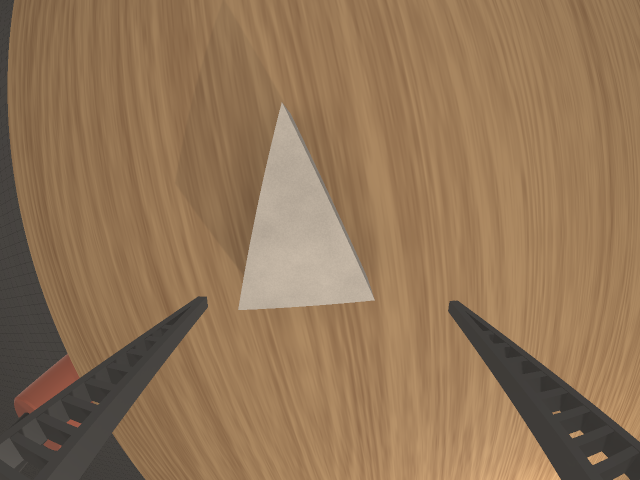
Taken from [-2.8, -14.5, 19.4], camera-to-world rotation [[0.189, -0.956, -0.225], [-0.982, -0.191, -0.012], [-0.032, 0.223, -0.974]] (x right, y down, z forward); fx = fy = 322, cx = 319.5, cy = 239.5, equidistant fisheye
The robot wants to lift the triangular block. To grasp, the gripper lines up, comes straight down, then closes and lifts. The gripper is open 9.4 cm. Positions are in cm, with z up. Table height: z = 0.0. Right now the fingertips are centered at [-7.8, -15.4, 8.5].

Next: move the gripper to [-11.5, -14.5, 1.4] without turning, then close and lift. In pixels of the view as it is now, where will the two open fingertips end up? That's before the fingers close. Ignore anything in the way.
[228, 304] and [377, 309]

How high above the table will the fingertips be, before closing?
1.4 cm

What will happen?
The fingers miss it, and close on air.

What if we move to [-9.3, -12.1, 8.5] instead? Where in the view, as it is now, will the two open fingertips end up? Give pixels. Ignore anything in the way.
[136, 313] and [356, 327]

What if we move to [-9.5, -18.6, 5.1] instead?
[289, 316] and [469, 315]

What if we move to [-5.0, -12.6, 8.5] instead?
[148, 219] and [398, 221]

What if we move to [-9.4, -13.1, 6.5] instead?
[175, 304] and [374, 312]
